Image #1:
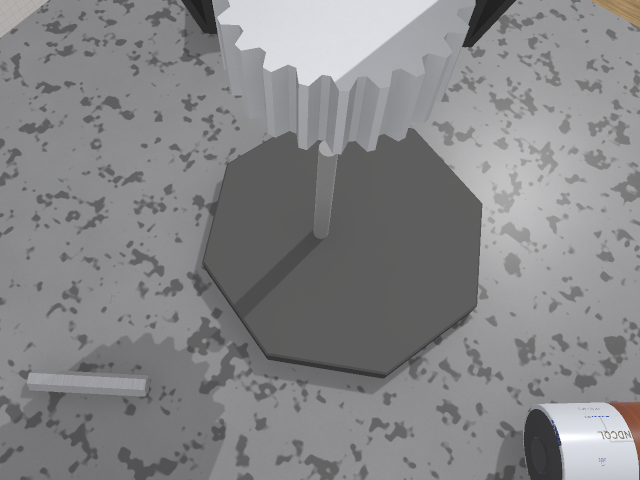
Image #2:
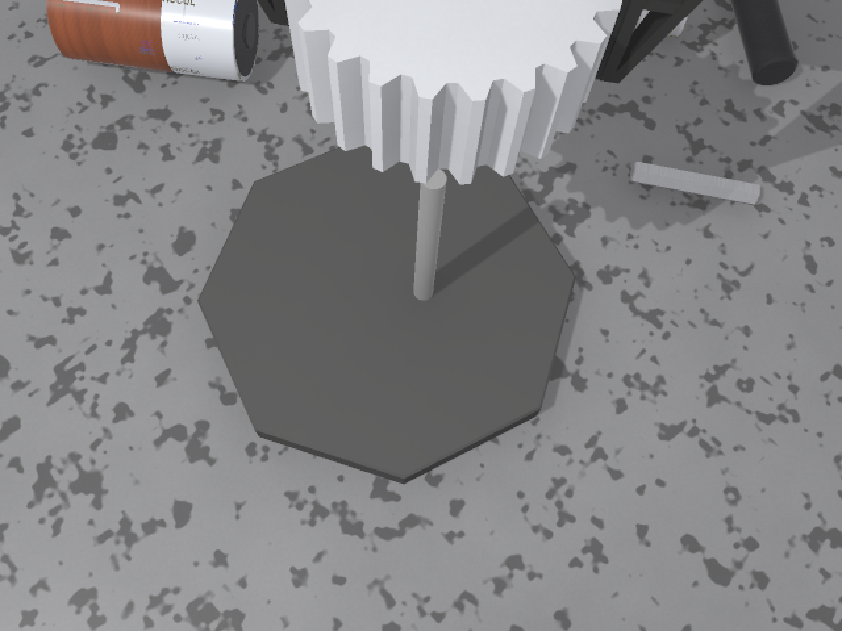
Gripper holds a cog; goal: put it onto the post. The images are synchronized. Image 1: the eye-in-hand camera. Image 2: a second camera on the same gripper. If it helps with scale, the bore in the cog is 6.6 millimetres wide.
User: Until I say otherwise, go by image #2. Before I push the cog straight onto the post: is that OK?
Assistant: Yes. It's lined up and straight, so slide it straight on.
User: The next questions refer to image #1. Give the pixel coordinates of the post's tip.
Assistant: [328, 147]
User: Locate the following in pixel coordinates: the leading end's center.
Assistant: [337, 56]
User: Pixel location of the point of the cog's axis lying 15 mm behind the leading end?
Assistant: [341, 8]
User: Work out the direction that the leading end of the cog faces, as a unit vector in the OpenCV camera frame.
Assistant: [-0.04, 0.39, 0.92]
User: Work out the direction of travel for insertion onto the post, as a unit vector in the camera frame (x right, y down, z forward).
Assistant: [-0.04, 0.39, 0.92]
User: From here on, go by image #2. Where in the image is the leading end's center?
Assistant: [444, 58]
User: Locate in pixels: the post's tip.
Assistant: [433, 178]
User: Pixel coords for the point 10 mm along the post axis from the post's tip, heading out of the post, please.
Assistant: [436, 153]
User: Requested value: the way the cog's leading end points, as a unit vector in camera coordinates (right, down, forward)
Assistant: [-0.03, 0.38, 0.92]
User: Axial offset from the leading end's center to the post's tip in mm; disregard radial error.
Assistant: 39.6 mm
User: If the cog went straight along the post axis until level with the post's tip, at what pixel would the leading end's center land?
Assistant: [433, 179]
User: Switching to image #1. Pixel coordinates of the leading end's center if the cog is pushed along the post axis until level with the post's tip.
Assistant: [328, 147]
